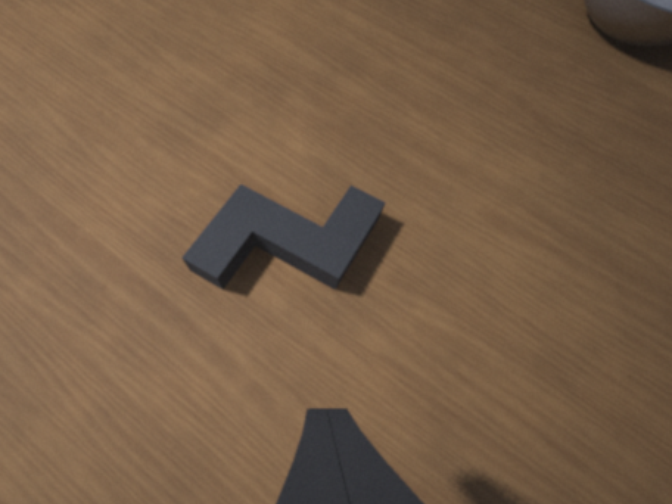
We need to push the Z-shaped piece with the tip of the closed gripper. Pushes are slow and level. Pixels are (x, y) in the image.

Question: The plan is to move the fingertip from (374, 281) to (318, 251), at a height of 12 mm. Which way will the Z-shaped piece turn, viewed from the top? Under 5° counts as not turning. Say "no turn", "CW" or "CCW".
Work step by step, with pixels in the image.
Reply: In the image, it goes mostly left.
The center of mass is at (287, 236).
The push's line passes through the center of mass.
Pushing left, through the center of mass, slides it with almost no turn.
Answer: no turn
